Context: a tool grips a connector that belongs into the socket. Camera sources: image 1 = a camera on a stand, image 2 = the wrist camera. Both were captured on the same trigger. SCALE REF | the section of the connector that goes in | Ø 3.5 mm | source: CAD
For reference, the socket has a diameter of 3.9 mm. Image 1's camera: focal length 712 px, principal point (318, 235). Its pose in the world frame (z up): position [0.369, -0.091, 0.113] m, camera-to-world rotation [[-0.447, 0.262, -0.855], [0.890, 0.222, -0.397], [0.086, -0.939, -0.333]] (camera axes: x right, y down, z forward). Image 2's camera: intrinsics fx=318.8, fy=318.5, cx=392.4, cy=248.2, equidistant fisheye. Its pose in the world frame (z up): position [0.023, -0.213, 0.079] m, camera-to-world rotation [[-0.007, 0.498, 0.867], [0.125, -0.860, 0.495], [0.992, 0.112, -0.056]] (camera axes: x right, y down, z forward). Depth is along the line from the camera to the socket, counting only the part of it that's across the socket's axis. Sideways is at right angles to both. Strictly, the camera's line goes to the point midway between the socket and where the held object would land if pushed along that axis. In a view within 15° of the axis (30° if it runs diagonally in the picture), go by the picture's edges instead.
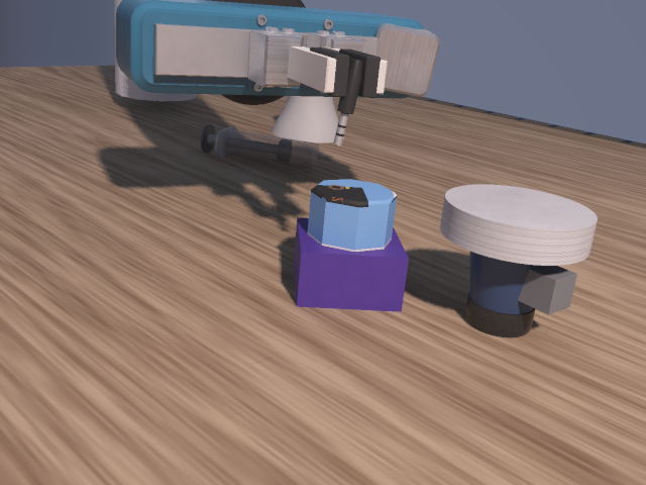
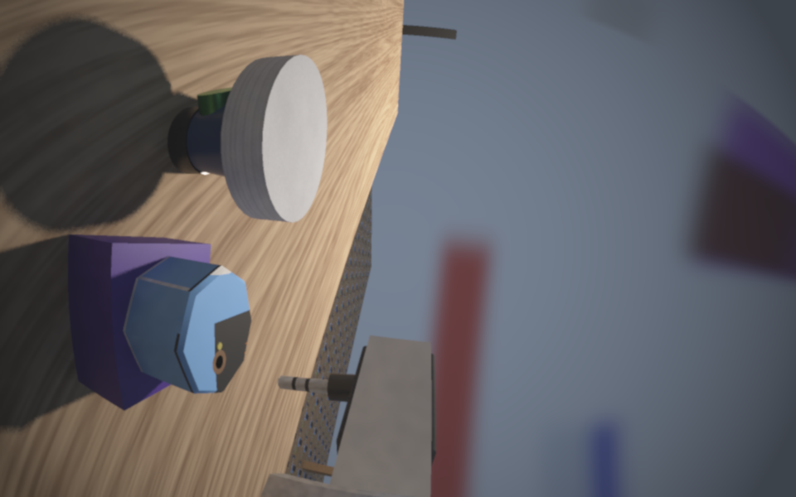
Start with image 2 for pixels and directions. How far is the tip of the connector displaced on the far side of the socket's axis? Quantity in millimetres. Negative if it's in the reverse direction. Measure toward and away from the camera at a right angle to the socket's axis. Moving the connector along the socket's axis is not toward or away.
1
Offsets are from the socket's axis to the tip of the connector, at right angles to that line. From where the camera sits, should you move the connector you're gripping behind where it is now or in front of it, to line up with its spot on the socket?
In front
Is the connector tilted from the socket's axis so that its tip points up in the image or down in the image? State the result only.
Down
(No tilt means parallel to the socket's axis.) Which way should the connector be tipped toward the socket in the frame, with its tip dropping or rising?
rising
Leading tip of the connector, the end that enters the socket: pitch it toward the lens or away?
Toward the lens
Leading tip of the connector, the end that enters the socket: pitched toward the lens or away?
Away
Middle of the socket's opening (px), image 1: (336, 187)
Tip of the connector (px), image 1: (337, 145)
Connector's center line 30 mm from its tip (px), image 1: (354, 73)
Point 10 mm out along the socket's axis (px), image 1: (338, 164)
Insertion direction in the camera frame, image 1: [-0.09, 0.94, 0.33]
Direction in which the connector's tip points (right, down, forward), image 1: [-0.22, 0.94, 0.26]
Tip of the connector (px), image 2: (279, 381)
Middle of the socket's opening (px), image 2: (219, 362)
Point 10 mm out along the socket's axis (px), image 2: (251, 371)
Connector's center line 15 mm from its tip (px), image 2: (335, 387)
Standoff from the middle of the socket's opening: 18 mm
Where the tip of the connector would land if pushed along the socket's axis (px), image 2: (220, 365)
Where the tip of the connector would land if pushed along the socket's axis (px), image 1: (333, 187)
